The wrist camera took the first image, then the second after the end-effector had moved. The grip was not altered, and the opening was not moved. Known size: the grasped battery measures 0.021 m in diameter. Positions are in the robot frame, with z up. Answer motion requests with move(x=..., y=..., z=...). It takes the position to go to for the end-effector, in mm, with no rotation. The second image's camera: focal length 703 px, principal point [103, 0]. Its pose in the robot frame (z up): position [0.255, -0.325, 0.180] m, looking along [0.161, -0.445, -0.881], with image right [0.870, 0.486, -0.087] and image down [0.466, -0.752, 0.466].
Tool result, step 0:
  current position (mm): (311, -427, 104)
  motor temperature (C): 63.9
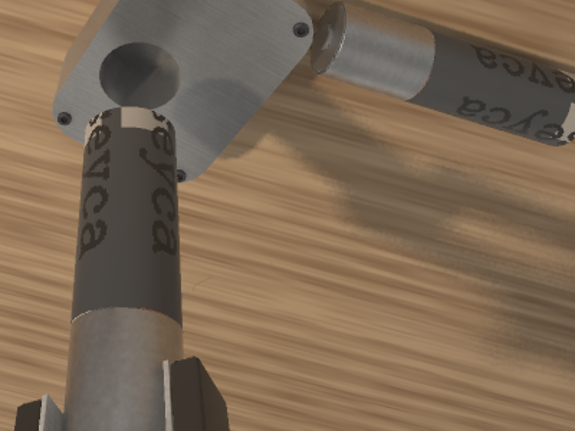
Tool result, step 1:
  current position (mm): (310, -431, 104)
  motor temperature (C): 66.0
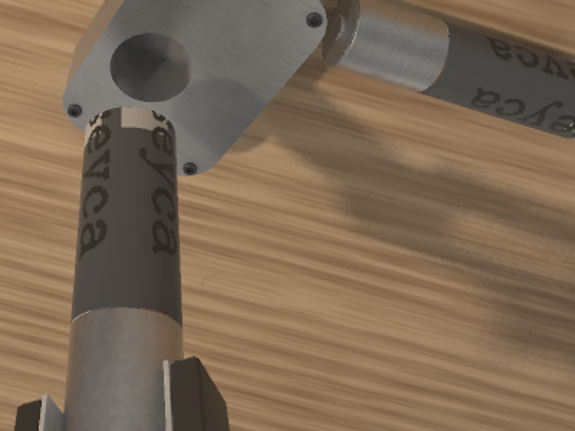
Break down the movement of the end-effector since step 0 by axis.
(-1, -4, 0)
